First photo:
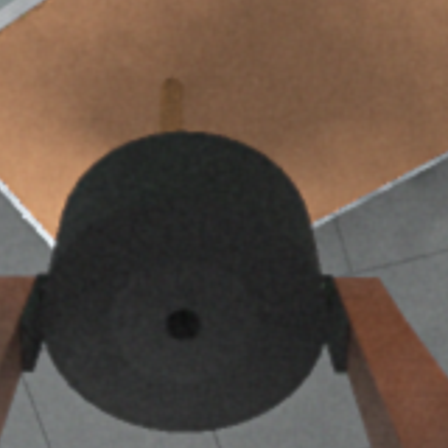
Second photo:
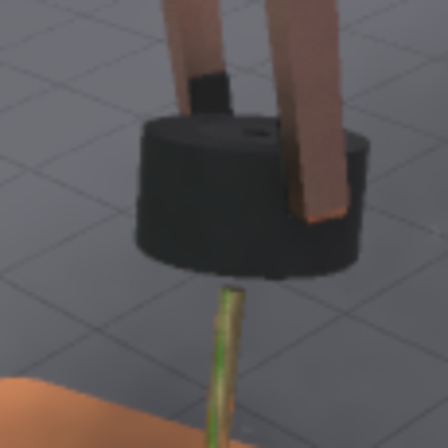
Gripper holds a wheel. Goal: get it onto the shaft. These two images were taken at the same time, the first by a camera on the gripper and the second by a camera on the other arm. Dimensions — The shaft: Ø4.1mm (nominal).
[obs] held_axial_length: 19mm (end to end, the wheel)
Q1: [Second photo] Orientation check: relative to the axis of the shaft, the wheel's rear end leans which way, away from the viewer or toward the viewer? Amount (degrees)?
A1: Toward, 1°
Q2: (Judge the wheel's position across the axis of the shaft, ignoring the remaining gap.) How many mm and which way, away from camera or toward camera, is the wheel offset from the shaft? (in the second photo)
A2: 3.3 mm away from the camera.
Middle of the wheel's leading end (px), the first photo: [184, 243]
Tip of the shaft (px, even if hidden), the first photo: [168, 206]
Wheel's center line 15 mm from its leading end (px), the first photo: [184, 304]
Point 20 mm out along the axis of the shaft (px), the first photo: [166, 289]
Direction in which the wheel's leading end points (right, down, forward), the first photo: [0.02, -0.51, 0.86]
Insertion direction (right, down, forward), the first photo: [0.02, -0.54, 0.84]
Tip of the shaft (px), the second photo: [232, 288]
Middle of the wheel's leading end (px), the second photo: [246, 252]
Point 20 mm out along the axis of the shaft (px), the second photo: [246, 164]
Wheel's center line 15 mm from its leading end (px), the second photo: [253, 160]
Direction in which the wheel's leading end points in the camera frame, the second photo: [-0.11, 0.93, 0.34]
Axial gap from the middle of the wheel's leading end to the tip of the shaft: 5.4 mm
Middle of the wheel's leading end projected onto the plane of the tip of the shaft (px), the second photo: [242, 284]
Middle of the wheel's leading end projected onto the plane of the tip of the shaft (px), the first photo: [185, 222]
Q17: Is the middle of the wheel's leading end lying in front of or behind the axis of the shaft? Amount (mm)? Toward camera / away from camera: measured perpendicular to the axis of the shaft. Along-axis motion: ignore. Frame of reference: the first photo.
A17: Behind, 2.7 mm
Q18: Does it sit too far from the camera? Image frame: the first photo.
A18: Yes.
